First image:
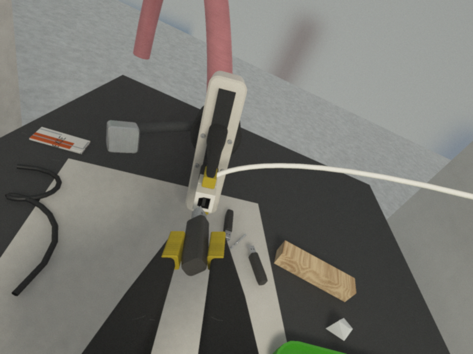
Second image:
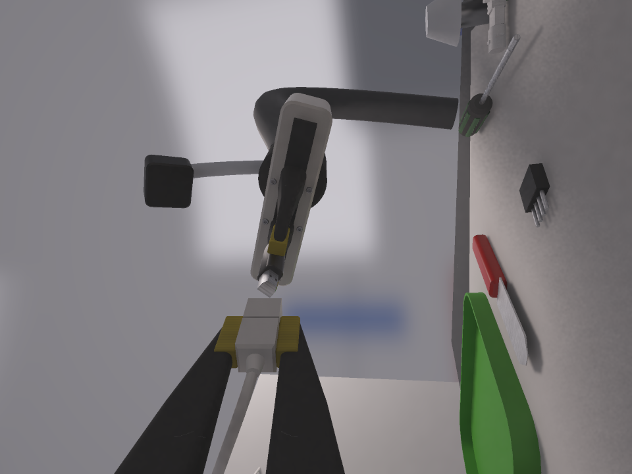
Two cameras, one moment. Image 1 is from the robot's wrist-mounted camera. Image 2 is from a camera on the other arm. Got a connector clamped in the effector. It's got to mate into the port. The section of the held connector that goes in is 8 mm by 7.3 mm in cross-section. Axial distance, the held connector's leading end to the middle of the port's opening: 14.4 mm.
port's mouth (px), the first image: [203, 202]
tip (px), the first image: [198, 212]
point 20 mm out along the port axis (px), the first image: [200, 219]
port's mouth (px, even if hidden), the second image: [265, 310]
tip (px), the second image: [267, 288]
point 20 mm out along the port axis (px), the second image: [270, 286]
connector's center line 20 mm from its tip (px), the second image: [271, 269]
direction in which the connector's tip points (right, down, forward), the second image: [0.03, 0.38, -0.92]
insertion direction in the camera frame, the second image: [0.00, 0.43, -0.90]
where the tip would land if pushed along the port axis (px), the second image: [263, 306]
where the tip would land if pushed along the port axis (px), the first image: [201, 201]
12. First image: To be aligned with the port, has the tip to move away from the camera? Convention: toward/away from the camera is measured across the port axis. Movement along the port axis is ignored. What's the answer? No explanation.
yes
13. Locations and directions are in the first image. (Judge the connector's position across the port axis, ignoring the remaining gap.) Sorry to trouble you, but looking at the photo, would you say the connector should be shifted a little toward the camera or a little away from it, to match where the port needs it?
away
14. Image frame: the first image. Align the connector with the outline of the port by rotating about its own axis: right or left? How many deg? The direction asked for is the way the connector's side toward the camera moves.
41° right
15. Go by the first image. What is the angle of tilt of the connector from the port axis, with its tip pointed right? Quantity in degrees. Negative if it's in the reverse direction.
-3
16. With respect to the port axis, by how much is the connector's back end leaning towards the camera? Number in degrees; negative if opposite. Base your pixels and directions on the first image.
2
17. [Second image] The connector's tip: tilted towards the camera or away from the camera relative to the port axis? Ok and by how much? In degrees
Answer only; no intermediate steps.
4° towards
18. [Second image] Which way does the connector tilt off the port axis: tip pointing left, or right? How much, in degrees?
1° right
